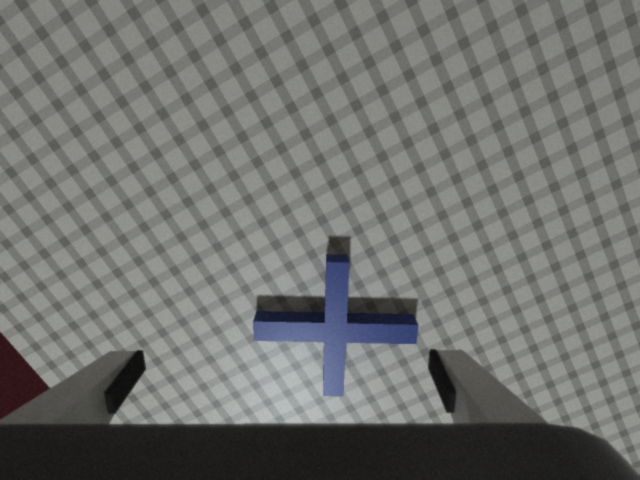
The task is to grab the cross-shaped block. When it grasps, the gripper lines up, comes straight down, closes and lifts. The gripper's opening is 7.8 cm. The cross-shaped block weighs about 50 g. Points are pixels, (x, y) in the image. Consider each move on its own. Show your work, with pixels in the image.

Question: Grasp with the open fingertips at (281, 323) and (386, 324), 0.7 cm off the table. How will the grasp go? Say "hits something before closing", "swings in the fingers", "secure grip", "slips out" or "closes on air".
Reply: Way in: a finger hits the cross-shaped block at (278, 326).
Answer: hits something before closing

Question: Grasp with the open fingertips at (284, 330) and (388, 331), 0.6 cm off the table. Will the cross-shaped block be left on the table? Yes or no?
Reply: Way in: a finger hits the cross-shaped block at (281, 333).
Answer: Yes
